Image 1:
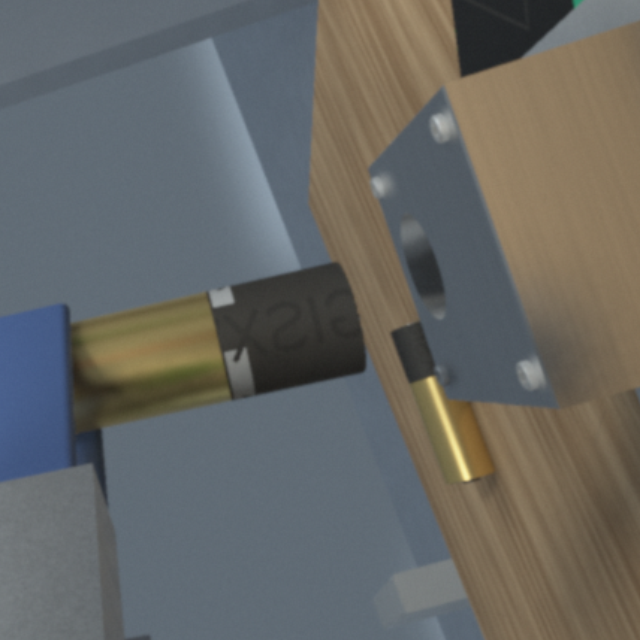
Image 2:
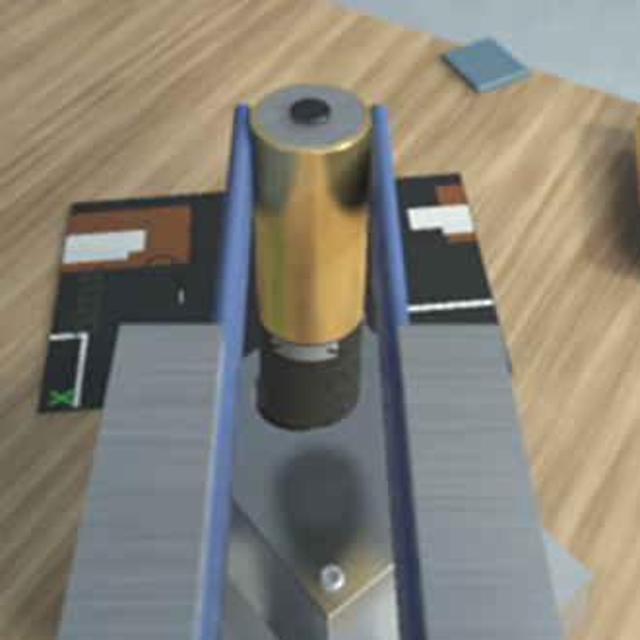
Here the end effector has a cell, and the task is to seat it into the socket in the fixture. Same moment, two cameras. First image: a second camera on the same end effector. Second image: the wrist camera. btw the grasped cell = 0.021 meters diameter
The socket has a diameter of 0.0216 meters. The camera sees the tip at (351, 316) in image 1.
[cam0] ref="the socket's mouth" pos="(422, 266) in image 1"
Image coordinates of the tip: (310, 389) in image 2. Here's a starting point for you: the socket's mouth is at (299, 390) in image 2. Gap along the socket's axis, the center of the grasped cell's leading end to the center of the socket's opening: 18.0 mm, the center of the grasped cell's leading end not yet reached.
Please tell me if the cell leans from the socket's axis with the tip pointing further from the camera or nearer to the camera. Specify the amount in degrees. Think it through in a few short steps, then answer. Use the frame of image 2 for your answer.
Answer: If it were straight, the cell would be seen about 37° from end-on
It's seen about 41° from end-on
Its tail end leans 41 - 37 = 4° further from the camera, so its tip points nearer to the camera
So: 4° nearer

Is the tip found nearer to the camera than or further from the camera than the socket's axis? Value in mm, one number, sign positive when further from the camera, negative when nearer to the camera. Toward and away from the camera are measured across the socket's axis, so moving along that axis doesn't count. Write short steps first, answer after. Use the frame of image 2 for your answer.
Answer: Image 2: tip at (310, 389), socket at (299, 390)
Image 1: tip at (351, 316), socket at (422, 266)
Let g be the gap along the axis, d the offset away from image 2's camera, and s the offset to the right in image 2
s ≈ 2.4 mm
In image 2 it looks 0.1 mm out along the axis: 0.6 g + 0.8 d - 0.01 s = 0.1
In image 1 it looks 14.3 mm out along the axis: 0.97 g + 0.21 d - 0.13 s = 14.3
Solving: g = 17.9 mm, d = -13.3 mm
So: -13.3

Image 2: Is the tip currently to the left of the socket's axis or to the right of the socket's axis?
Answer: Right

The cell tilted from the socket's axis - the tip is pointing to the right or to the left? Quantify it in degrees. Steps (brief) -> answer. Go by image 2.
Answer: Tip at (310, 389)
50 mm back along its center line: (310, 204)
If it were straight, that would be at (297, 216)
The difference has a component of 13.7 px to the right
At about 5.49 px/mm, that's 13.7 / 5.49 = 2.5 mm
Its tail end leans asin(2.5 / 50) = 3° that way, so its tip points to the left
So: 3° left

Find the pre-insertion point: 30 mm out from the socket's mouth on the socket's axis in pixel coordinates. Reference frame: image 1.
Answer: (271, 312)

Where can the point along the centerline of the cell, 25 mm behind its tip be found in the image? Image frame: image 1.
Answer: (216, 346)

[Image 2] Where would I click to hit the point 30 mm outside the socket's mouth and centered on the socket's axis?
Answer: (291, 302)

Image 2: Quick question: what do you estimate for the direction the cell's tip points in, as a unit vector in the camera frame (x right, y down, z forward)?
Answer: [0.00, 0.84, 0.55]

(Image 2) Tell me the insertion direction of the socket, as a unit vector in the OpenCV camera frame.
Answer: [0.05, 0.80, 0.60]

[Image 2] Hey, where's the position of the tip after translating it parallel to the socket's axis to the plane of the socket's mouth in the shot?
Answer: (314, 440)

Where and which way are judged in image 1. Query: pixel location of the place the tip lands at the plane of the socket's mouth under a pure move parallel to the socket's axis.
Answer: (448, 287)

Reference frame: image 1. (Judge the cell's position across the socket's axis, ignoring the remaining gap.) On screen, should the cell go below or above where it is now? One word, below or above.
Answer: above
